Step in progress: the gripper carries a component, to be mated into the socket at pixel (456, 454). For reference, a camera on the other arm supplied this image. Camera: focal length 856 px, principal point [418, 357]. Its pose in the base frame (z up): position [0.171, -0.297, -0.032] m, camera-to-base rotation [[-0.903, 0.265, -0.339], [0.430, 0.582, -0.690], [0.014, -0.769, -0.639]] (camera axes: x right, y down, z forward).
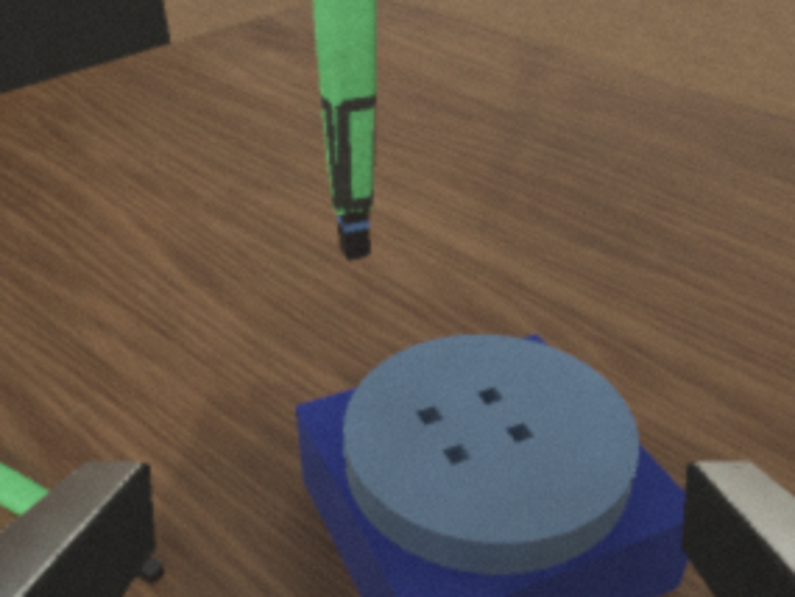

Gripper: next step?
Twist the component 4° counterclockwise, as seen from its back end. Shift the component 16 mm right and 7 mm to the far side. Then push it straight in.
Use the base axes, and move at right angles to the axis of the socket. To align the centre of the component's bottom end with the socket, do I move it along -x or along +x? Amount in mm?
-x, 18 mm
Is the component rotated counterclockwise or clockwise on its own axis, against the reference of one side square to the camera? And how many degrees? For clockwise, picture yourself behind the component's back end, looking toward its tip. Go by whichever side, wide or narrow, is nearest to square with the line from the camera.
Unclear from this view: somewhere between 5° counterclockwise and 52° counterclockwise. I'd look again from closer, or from another side.
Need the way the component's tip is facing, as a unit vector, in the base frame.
[0.00, 0.00, -1.00]
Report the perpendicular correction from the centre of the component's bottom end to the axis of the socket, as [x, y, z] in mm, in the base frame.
[-17.6, 1.2, 0.0]
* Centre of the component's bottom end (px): [354, 253]
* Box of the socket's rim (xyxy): [441, 443, 471, 465]
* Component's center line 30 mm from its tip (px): [346, 36]
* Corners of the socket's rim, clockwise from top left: [441, 450], [461, 443], [471, 458], [451, 465]
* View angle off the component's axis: 57°
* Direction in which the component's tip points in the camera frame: [-0.01, 0.77, 0.64]
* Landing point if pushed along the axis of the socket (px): [363, 480]
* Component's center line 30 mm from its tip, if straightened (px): [346, 37]
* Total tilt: 0°
